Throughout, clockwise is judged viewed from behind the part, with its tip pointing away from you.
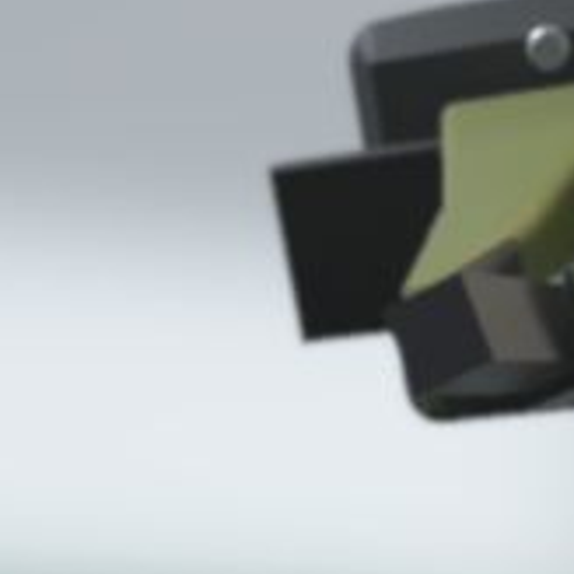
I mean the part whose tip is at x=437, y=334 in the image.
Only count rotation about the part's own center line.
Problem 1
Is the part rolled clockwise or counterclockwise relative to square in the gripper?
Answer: clockwise

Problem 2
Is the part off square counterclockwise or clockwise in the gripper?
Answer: clockwise
